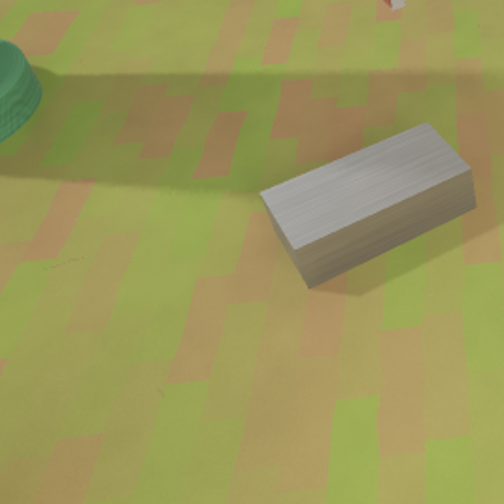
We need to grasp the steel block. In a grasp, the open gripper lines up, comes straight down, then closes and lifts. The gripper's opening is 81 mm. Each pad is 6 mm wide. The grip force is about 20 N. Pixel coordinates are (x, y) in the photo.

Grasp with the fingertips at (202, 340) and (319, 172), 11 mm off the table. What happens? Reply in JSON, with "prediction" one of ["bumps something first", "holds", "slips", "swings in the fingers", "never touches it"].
{"prediction": "slips"}
